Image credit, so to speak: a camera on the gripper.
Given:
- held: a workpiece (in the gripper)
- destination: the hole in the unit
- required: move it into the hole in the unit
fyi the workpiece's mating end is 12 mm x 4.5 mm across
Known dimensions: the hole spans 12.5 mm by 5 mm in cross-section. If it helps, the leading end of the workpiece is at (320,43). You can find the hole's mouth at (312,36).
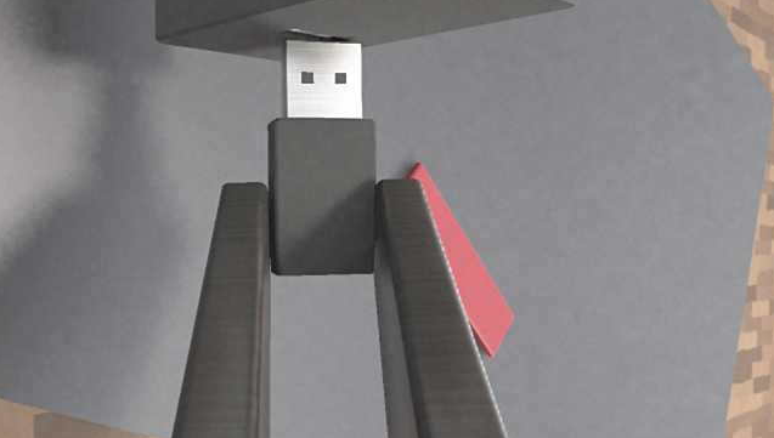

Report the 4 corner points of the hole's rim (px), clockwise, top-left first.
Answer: (271,34), (293,28), (352,39), (329,44)
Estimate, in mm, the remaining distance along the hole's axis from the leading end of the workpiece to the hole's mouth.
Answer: 0.9 mm
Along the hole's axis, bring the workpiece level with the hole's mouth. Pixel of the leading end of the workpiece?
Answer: (320,38)
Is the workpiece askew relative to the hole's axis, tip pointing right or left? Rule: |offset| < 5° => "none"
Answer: none
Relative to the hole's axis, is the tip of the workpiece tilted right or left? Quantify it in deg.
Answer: 0°
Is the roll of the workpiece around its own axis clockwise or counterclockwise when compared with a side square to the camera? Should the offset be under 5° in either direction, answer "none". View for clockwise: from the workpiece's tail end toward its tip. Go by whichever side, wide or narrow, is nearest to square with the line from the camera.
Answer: Clockwise
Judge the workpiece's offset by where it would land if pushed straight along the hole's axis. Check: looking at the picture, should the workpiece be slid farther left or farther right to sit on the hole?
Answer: Farther left
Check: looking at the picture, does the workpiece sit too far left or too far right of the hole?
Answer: Too far right
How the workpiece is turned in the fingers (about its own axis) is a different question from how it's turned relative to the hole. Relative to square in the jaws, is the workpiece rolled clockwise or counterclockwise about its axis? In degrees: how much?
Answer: Clockwise, 12°
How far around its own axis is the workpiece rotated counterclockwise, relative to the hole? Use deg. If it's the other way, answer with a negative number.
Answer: 31
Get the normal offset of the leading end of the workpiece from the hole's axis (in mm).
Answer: 1.8 mm
